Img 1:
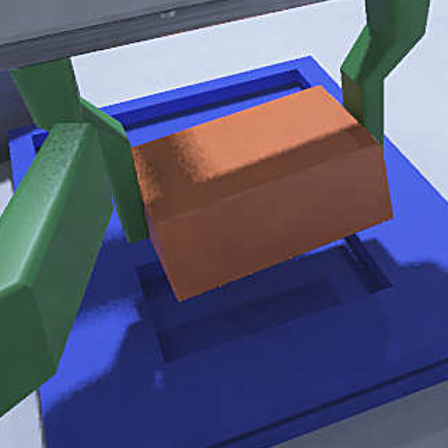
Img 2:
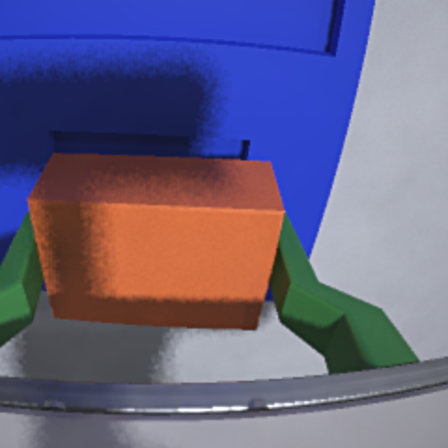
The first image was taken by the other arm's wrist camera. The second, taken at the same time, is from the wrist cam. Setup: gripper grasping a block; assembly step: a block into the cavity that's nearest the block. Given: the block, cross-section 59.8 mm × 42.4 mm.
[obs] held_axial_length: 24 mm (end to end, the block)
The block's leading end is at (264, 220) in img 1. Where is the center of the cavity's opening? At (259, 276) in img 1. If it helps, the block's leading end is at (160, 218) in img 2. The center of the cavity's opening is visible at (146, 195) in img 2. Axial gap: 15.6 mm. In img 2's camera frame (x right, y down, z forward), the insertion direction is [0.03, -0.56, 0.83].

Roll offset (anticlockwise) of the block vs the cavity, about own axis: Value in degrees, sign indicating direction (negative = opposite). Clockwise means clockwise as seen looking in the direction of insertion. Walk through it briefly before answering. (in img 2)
Across its leading end, its midline runs from (64, 213) to (258, 222)
Matched to the cavity, that would run from (64, 210) to (257, 225)
So it's rolled about 2° anticlockwise
Final answer: 2

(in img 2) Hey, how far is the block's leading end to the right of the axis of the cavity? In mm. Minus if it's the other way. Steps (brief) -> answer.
Leading end at (160, 218), cavity at (146, 195)
Gap along the axis ≈ 15.6 mm
Pushed straight in, it lands at (161, 189)
Its miss has a component of 13.9 px to the right
Scale that way ≈ 3.06 px/mm
Offset = 13.9 / 3.06 = 4.5 mm
Final answer: 4.5

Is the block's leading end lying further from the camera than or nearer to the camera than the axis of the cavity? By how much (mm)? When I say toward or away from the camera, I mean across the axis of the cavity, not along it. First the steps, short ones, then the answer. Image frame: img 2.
Img 2: leading end at (160, 218), cavity at (146, 195)
Img 1: leading end at (264, 220), cavity at (259, 276)
Let g be the gap along the axis, d the offset away from img 2's camera, and s the offset to the right in img 2
s ≈ 4.6 mm
In img 2 it looks 6.3 mm out along the axis: 0.56 g + 0.83 d - 0.02 s = 6.3
In img 1 it looks 14.6 mm out along the axis: 0.81 g - 0.58 d + 0.1 s = 14.6
Solving: g = 15.5 mm, d = -2.7 mm
Final answer: Nearer, 2.7 mm

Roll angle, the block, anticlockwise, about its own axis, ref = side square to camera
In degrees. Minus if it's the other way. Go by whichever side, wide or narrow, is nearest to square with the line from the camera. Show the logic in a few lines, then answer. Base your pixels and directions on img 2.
Across its leading end, its midline runs from (64, 213) to (258, 222)
Square to the camera, that would run from (63, 206) to (256, 229)
So it's rolled about 5° anticlockwise
Final answer: 5

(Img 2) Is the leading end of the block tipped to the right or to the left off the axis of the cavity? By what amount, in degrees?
Right, 3°
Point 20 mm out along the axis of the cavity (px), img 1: (248, 217)
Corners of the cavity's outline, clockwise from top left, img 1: (135, 267), (335, 206), (393, 286), (165, 363)
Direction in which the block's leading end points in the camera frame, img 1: [0.14, 0.88, 0.46]
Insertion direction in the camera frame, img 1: [0.09, 0.89, 0.45]
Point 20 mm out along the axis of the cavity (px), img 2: (143, 234)
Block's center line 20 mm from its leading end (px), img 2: (154, 264)
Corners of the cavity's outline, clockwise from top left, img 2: (48, 130), (250, 140), (230, 251), (59, 242)
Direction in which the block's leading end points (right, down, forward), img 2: [0.08, -0.56, 0.82]
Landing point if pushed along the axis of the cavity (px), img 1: (272, 266)

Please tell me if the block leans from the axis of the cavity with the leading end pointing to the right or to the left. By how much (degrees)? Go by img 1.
Right, 3°

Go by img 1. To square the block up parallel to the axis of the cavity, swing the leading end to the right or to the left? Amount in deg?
Left, 3°
